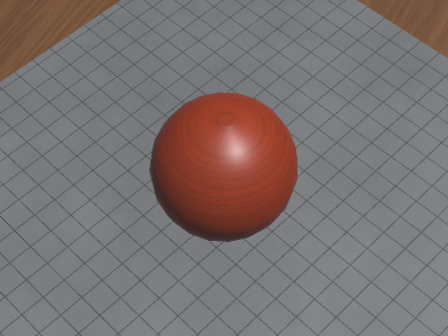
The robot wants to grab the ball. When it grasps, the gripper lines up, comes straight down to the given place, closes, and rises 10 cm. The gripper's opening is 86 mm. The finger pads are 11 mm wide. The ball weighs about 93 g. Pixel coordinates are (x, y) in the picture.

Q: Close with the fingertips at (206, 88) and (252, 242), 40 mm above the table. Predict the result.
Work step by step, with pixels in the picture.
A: Way in: clear.
The fingers overlap it by 27 mm from their tips.
Width at the pads: 64 mm
Once gripped, the pads press on it about 10° from head-on.
Weight: about 93 g
Center of mass: (223, 167), 1 mm horizontally from the middle of where it's gripped
The pads can hold that.
Answer: It's held firmly, and lifts cleanly.
